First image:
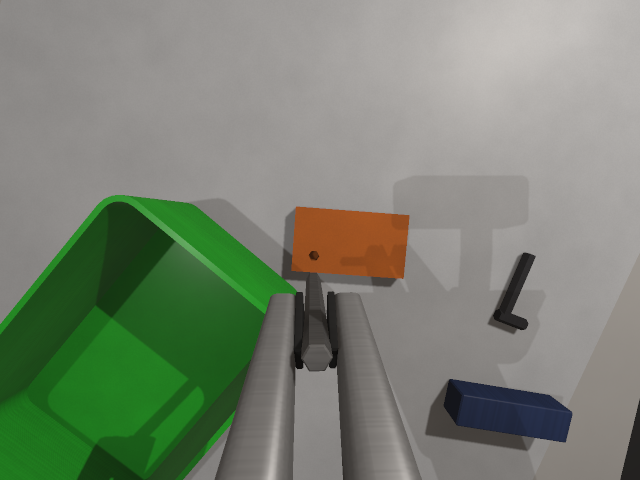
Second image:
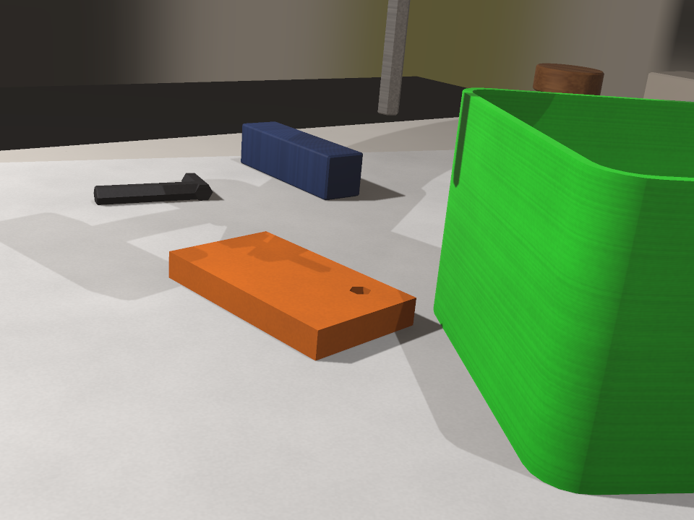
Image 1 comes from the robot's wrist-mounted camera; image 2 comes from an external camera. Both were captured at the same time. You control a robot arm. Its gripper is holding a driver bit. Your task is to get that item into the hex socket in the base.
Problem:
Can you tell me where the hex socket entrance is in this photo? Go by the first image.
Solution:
(313, 255)

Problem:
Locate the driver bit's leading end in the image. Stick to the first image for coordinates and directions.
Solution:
(313, 278)

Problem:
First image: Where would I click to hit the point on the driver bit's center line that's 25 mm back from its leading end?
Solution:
(314, 292)

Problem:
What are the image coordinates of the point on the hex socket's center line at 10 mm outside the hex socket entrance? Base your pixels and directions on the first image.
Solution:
(313, 257)

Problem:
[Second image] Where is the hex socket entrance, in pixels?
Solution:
(360, 290)

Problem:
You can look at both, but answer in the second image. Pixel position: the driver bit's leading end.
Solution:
(388, 113)

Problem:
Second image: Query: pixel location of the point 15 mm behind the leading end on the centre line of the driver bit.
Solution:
(393, 54)

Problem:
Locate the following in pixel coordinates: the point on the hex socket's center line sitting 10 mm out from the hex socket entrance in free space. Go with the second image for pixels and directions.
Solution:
(363, 256)

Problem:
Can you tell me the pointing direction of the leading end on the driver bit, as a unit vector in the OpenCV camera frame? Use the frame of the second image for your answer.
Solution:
[-0.08, 0.94, 0.34]

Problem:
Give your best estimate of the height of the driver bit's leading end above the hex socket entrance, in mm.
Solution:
49.0 mm

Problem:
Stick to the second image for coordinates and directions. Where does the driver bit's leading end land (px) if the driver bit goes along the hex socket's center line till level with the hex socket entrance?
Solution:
(369, 287)

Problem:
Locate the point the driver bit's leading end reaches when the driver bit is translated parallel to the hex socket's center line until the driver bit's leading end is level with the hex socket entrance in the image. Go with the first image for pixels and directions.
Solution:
(313, 262)

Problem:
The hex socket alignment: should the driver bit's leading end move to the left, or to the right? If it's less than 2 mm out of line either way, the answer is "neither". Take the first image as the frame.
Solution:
neither

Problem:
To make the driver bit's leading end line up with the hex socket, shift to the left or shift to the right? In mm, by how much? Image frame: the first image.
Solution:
Right, 0.4 mm

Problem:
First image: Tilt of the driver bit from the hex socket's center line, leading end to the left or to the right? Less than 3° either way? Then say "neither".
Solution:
neither

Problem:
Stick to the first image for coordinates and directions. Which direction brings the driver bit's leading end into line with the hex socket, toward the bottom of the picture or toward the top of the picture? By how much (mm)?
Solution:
Up, 3.7 mm

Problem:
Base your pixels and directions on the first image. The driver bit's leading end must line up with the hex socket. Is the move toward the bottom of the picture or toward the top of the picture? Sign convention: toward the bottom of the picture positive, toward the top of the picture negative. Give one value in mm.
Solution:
-3.7

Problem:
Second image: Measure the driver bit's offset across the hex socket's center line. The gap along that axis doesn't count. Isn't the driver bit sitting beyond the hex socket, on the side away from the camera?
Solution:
Yes

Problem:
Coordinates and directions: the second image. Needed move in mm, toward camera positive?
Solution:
2.7 mm

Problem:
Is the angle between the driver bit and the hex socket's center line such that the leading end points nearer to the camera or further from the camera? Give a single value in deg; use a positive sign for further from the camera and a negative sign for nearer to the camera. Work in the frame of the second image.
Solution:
0

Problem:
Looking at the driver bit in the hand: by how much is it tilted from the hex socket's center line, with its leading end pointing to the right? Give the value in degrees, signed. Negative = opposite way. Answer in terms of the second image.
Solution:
0
